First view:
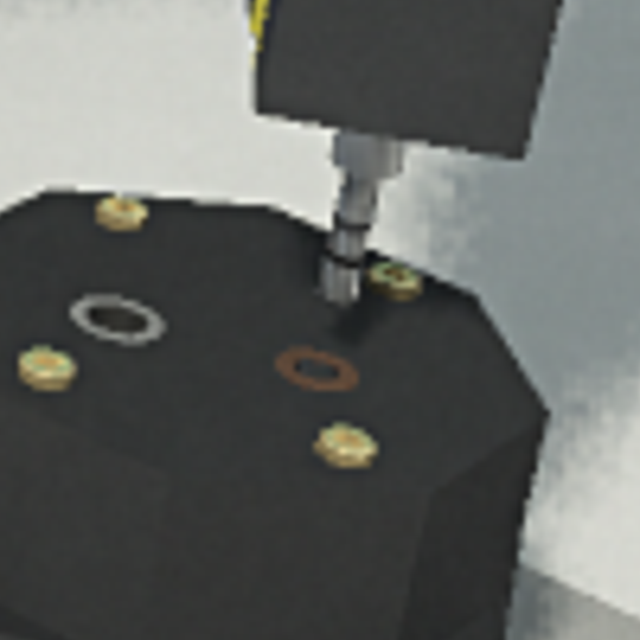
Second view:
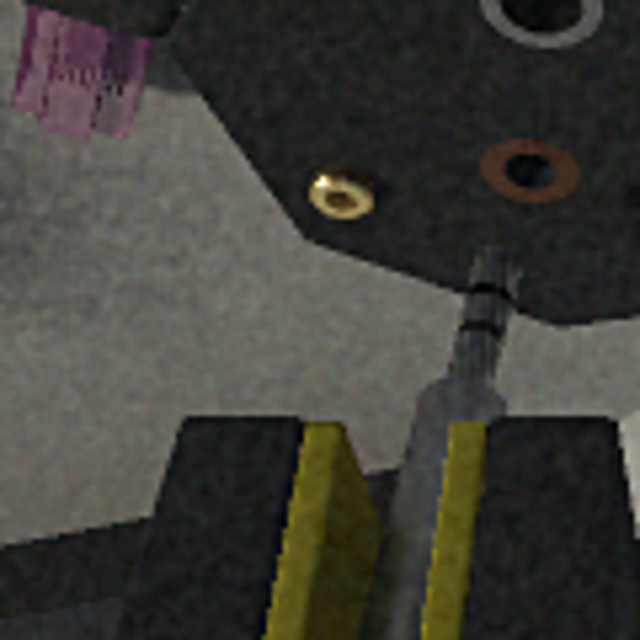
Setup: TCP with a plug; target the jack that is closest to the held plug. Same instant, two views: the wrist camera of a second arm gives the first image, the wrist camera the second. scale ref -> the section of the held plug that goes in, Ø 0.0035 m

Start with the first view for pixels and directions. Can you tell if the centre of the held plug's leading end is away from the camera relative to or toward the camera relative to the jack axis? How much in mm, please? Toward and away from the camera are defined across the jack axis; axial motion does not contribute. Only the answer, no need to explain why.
Toward, 1.5 mm

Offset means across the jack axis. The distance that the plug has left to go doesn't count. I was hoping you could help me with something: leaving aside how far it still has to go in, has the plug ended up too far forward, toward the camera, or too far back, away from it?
forward

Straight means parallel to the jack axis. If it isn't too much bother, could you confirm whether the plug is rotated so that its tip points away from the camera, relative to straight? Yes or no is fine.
Yes

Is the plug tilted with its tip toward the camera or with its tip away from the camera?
It's tilted 5° with its tip away from the camera.
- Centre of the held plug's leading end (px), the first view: (335, 298)
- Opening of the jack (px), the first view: (317, 370)
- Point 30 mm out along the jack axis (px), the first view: (381, 70)
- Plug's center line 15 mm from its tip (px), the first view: (367, 153)
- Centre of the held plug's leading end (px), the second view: (500, 252)
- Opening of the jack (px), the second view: (530, 171)
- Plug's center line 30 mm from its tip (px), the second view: (416, 599)
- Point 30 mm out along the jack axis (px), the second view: (488, 497)
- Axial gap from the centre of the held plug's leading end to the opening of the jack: 8.1 mm
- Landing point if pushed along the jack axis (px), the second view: (511, 171)
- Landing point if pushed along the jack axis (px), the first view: (318, 378)

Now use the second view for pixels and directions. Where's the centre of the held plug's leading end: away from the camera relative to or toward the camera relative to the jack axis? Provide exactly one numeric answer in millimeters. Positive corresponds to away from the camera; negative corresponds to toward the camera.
0.4
